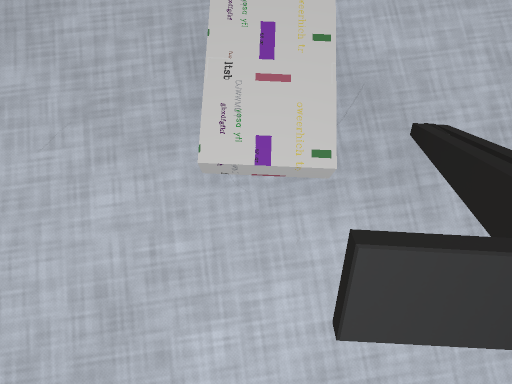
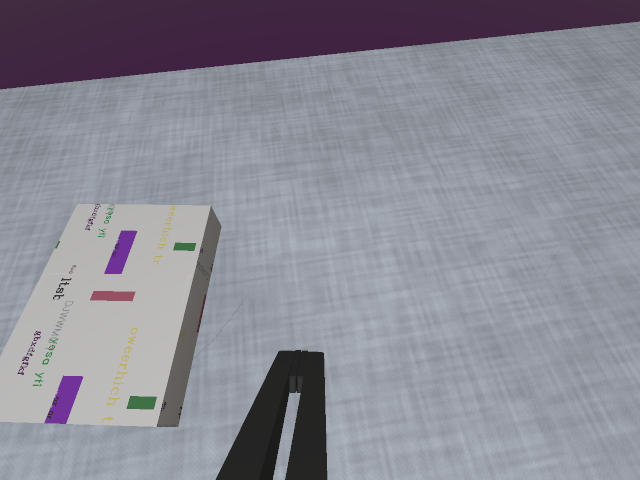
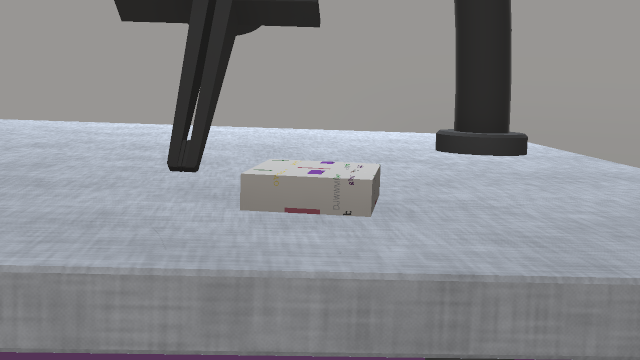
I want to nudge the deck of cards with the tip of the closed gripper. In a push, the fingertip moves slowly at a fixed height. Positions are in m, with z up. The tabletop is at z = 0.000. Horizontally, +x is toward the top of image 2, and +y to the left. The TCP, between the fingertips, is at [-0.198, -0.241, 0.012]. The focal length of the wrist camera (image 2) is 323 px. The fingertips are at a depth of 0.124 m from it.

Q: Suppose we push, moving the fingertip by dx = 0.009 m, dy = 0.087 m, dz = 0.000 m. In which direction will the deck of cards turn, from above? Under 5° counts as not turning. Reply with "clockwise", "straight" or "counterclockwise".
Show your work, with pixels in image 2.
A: The push goes from [301, 357] to [85, 334].
In image 2, it goes mostly left.
The center of mass is at [122, 302]. Projected to the push's height, it's at [118, 300].
The push's line passes below the center of mass.
Pushing left, below the center of mass, turns it clockwise.
Answer: clockwise
